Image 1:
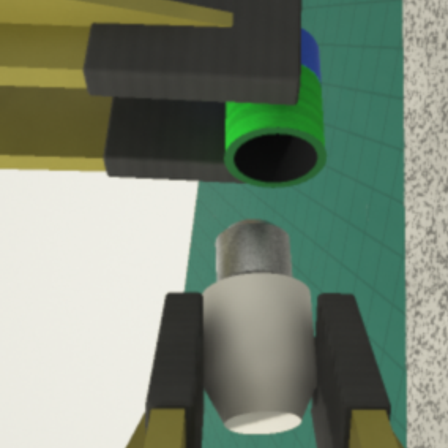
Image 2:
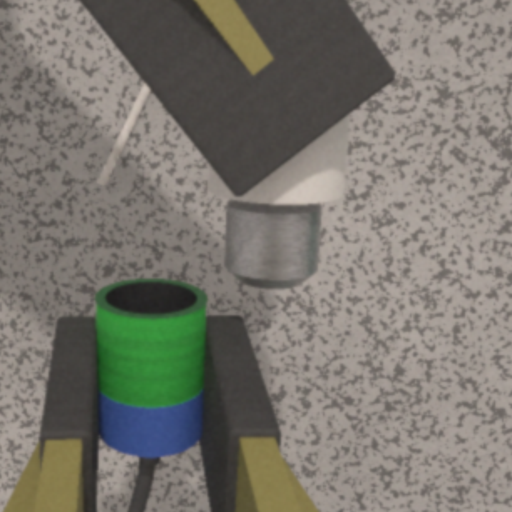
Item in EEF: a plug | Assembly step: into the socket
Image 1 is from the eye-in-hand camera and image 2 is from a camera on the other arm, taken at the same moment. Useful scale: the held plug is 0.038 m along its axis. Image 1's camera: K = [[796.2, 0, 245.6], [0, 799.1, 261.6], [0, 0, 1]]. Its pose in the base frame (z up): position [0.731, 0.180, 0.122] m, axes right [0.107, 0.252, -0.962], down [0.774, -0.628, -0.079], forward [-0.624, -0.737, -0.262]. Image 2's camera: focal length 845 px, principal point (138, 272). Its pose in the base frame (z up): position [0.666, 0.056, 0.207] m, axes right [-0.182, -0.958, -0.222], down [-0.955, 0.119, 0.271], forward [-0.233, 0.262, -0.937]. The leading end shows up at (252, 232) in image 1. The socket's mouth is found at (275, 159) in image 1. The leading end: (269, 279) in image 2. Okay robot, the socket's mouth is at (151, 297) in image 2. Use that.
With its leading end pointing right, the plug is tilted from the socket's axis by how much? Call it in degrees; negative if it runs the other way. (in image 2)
0
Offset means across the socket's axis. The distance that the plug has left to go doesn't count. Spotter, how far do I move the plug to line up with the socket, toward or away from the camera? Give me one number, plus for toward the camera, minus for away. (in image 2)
-1.5 mm
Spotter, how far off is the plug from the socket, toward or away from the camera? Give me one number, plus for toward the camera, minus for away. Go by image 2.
+1.5 mm
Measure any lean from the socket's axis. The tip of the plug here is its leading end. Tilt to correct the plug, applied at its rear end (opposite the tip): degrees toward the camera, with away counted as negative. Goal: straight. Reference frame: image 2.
3°
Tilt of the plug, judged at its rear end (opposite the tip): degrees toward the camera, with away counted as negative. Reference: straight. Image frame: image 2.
-3°
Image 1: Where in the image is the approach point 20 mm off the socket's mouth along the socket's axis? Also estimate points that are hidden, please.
(277, 259)
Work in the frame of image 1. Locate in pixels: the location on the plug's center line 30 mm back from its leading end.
(260, 380)
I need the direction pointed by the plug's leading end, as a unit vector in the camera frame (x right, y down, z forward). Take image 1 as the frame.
[-0.05, -0.88, 0.47]
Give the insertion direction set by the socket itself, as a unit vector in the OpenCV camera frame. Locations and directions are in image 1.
[0.00, -0.88, 0.48]
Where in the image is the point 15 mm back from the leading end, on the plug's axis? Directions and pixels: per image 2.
(275, 183)
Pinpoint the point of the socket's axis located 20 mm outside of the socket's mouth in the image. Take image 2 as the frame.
(152, 174)
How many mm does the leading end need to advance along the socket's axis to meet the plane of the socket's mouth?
4.2 mm
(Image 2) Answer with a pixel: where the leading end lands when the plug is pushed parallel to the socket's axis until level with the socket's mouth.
(268, 305)
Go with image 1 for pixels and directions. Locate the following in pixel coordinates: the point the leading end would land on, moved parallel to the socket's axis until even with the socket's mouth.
(251, 213)
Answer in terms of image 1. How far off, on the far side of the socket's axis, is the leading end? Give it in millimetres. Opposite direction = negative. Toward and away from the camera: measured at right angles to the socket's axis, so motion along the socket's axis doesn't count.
17.9
